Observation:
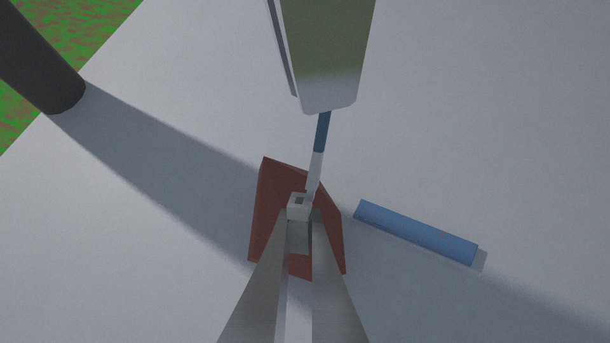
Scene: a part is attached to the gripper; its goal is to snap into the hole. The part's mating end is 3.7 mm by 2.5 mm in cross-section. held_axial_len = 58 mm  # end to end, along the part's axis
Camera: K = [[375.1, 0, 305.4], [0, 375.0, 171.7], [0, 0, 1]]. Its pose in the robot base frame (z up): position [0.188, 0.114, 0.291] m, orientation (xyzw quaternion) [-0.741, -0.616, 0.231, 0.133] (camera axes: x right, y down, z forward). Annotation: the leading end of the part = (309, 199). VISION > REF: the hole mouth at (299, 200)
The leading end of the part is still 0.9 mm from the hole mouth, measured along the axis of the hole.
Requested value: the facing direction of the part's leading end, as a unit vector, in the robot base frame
[0.59, -0.37, -0.71]
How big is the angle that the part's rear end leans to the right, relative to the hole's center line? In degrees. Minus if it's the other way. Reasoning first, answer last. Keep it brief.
Leading end at (309, 199)
20 mm back along its center line: (319, 144)
If it were straight, that would be at (308, 149)
The difference has a component of 11.3 px to the right
At about 3.14 px/mm, that's 11.3 / 3.14 = 3.6 mm
Its rear end leans asin(3.6 / 20) = 10° that way, so its leading end points to the left
So: +10
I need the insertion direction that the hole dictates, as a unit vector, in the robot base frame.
[0.42, -0.20, -0.89]
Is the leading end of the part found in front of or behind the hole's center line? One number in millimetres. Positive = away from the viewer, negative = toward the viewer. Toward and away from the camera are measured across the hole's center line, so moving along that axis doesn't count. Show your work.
Leading end at (309, 199), hole at (299, 200)
Gap along the axis ≈ 0.9 mm
Pushed straight in, it lands at (309, 201)
Its miss has a component of 1.8 px toward the viewer
Scale that way ≈ 1.82 px/mm
Offset = 1.8 / 1.82 = 1.0 mm
So: -1.0
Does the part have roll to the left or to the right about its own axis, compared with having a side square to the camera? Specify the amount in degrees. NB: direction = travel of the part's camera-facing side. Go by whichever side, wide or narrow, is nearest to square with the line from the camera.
Unclear from this view: somewhere between 27 deg left and 8 deg right. A closer look or another angle would help.
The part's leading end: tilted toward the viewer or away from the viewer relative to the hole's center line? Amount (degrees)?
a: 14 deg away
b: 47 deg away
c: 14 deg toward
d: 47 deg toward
c
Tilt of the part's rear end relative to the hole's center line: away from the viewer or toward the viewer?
Away
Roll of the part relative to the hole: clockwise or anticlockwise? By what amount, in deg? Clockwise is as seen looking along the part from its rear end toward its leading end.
Can't tell exactly from this view: somewhere between 31 deg clockwise and 4 deg anticlockwise. I'd look again from closer, or from another side.
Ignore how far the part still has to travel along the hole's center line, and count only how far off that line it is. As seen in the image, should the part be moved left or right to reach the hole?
Left
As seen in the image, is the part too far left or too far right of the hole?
Too far right
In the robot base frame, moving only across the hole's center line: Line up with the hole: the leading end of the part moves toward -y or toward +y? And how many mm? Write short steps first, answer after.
Move to the right ≈ -3.5 mm, along [0.11, 0.98, -0.17]
Move away from the viewer ≈ 1.0 mm, along [-0.90, 0.03, -0.43]
y: -3.5 × 0.98 + 1.0 × 0.03 = -3.4 mm
So: 3.4 mm -y
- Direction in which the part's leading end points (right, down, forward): [-0.16, 0.93, 0.34]
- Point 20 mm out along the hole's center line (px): (297, 150)
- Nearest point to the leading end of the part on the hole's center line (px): (299, 198)
